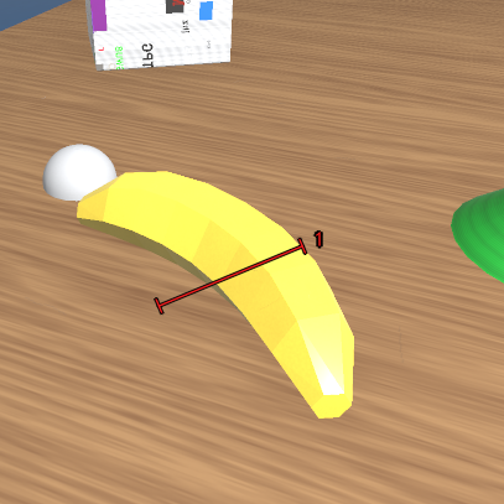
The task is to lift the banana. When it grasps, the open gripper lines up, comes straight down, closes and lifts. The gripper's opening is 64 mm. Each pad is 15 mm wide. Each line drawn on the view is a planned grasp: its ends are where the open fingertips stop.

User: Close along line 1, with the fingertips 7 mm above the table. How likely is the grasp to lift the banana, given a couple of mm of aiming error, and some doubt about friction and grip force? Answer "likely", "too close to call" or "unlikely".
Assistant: likely
